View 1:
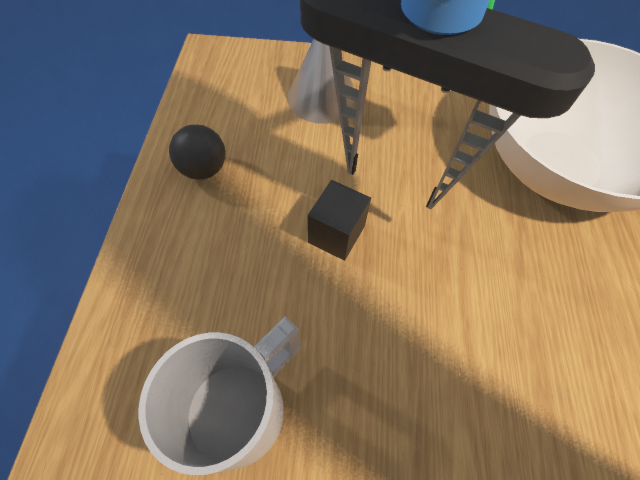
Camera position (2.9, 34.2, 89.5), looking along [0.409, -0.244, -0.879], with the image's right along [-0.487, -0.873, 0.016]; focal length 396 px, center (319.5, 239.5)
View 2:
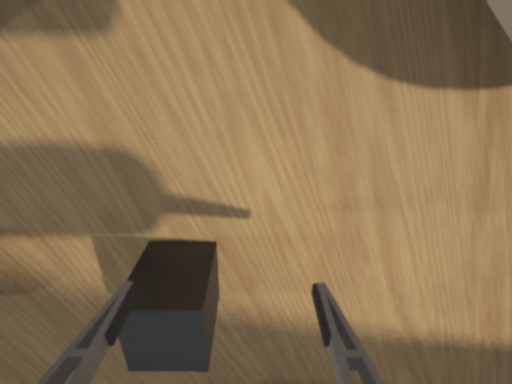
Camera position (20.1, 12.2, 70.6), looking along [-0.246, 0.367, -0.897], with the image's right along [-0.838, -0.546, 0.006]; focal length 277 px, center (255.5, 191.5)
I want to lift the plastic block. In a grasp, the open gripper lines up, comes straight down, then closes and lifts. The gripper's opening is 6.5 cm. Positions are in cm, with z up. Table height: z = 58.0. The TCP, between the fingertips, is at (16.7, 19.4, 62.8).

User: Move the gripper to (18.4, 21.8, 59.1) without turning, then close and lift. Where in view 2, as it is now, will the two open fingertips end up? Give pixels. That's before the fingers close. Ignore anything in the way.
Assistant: (116, 249) and (243, 250)

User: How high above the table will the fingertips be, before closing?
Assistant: 1.1 cm

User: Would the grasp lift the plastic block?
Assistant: No.
